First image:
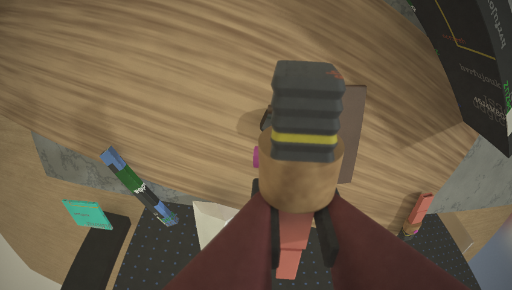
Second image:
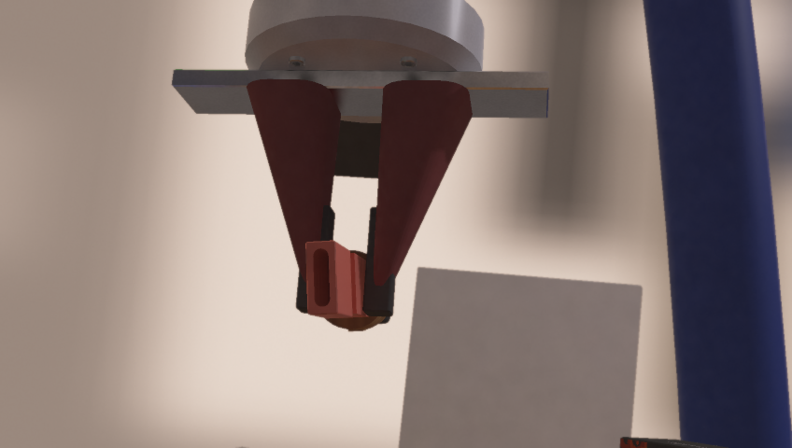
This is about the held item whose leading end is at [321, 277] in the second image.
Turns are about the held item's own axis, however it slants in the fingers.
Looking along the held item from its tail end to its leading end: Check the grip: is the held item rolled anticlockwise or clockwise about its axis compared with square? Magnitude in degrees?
Clockwise, 5 degrees
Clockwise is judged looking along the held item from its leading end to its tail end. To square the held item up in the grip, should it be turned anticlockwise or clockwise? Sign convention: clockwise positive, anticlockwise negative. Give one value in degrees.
5
